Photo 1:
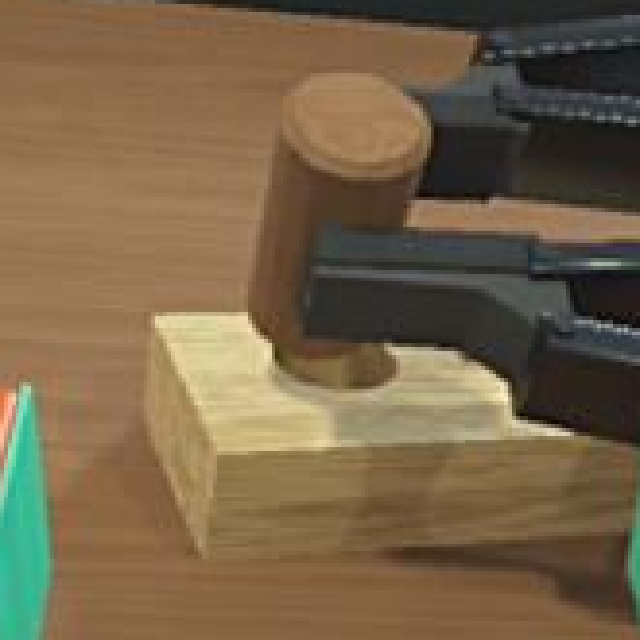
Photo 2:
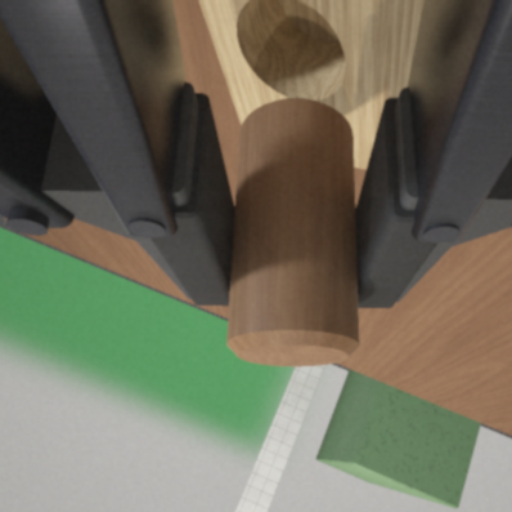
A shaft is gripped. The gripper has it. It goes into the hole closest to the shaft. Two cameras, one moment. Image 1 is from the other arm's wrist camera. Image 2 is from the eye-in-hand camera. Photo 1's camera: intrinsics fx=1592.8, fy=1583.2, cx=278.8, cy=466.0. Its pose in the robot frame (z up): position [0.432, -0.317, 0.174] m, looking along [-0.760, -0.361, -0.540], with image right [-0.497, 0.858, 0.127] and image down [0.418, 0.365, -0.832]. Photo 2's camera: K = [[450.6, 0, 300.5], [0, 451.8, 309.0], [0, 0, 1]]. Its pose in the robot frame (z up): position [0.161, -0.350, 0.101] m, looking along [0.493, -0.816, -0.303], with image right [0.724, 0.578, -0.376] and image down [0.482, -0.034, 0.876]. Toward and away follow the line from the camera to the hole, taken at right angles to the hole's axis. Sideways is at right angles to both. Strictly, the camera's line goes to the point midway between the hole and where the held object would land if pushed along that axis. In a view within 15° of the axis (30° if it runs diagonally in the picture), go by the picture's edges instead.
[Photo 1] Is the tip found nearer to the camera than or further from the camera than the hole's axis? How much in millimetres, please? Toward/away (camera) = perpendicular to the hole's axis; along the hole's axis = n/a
8.3 mm nearer

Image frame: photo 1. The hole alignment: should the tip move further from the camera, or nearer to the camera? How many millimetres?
8.3 mm further

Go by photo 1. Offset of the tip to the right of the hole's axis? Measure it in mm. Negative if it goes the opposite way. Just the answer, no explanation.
-5.9

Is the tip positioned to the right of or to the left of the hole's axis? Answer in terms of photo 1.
left

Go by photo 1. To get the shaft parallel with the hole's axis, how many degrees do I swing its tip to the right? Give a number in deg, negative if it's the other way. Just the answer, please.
+3

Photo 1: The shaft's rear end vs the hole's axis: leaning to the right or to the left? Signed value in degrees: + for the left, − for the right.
-3

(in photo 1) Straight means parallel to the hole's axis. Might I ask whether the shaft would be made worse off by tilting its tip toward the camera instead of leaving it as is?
No

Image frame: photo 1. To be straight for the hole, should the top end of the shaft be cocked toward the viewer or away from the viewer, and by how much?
Away from the viewer, 21°
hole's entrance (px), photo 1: (334, 358)
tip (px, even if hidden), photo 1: (310, 315)
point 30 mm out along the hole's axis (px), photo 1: (357, 218)
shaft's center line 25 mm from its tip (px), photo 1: (332, 223)
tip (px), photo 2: (296, 132)
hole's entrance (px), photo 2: (290, 53)
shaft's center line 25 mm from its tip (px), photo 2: (294, 235)
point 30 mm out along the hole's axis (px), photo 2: (231, 161)
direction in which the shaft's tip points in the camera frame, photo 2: [0.01, -0.96, 0.29]
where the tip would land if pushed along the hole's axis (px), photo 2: (317, 90)
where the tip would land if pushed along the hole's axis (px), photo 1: (301, 373)
